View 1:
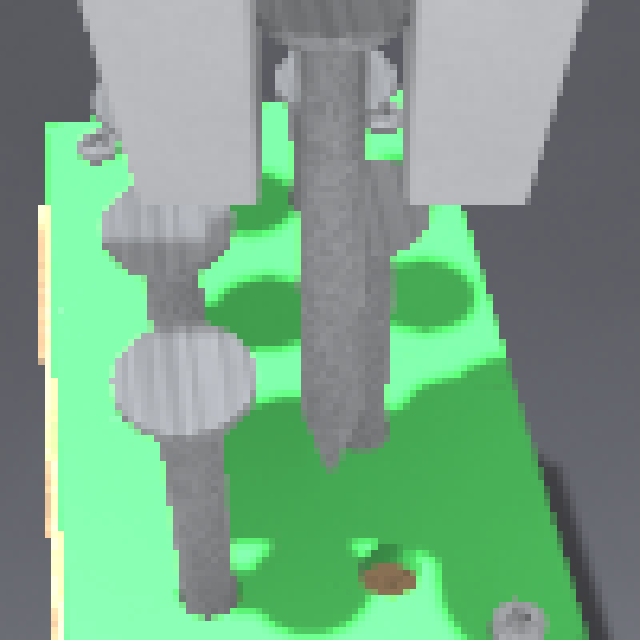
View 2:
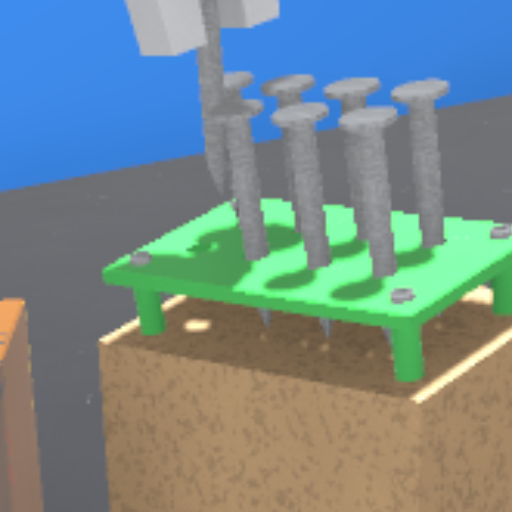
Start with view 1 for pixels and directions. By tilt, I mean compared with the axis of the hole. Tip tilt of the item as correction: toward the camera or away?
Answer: As correction, the tip should be tilted 7° away from the camera.
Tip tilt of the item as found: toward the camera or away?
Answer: As found, the tip is tilted 7° toward the camera.
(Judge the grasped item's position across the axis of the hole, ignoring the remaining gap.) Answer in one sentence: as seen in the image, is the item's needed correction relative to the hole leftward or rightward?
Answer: Its needed correction is rightward.
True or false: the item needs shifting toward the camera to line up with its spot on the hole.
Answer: True
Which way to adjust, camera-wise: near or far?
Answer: Near.
